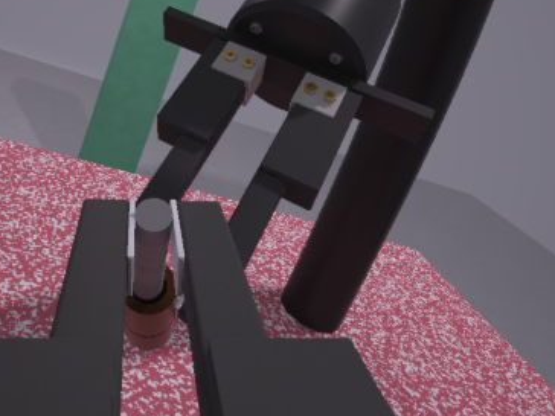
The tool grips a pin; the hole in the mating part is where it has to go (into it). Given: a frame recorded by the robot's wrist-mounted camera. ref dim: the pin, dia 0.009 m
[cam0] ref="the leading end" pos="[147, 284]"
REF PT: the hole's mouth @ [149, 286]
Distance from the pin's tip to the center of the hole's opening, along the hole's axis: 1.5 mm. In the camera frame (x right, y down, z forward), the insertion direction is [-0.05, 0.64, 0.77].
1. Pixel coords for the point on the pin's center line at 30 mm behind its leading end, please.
[152, 234]
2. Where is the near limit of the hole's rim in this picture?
[149, 304]
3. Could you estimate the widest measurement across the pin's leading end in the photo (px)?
31 px
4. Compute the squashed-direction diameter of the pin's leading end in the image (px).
29 px
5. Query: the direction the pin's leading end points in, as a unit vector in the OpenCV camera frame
[-0.09, 0.64, 0.76]
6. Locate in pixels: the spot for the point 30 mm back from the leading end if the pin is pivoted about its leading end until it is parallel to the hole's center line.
[147, 234]
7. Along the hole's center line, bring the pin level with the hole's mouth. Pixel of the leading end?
[147, 286]
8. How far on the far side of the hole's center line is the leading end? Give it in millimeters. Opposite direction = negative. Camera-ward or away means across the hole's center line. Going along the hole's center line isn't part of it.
0
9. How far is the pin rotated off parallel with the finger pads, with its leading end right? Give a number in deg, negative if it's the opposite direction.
0
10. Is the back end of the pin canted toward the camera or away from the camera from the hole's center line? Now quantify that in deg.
0°
